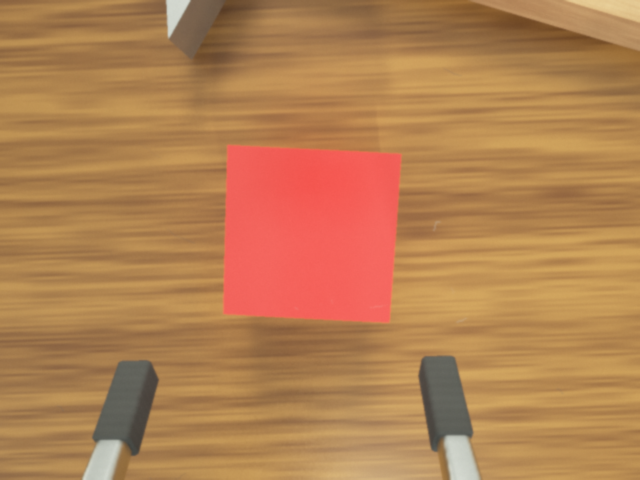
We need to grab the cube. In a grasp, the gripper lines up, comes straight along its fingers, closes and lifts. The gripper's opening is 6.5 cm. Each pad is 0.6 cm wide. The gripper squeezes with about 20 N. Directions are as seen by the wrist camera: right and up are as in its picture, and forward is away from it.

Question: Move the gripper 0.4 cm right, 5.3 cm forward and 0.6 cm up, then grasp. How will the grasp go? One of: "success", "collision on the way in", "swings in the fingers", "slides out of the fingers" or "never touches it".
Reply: never touches it
